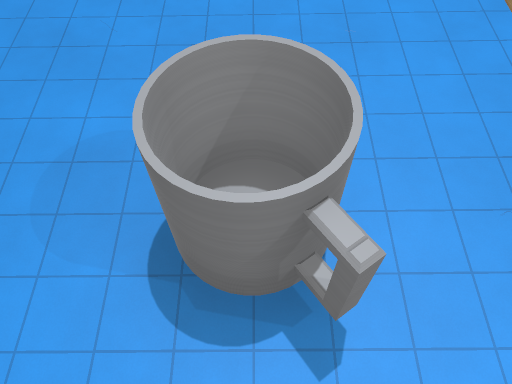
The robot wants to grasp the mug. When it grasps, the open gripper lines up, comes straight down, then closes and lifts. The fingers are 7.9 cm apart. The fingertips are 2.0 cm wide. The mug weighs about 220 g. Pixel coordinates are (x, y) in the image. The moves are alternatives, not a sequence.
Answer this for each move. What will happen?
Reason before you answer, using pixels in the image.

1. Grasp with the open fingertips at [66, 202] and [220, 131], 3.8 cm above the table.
Way in: a finger hits the mug at [202, 44].
Answer: A finger hits the mug on the way in.

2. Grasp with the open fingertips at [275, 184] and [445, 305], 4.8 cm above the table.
Way in: clear.
The fingers overlap it by 3.7 cm from their tips.
Width at the pads: 3.1 cm
Once gripped, the pads press on it about 10° from head-on.
Weight: about 220 g
Center of mass: [258, 190], 3.9 cm horizontally from the middle of where it's gripped
The pads can hold that.
Answer: It's held firmly, and lifts cleanly.
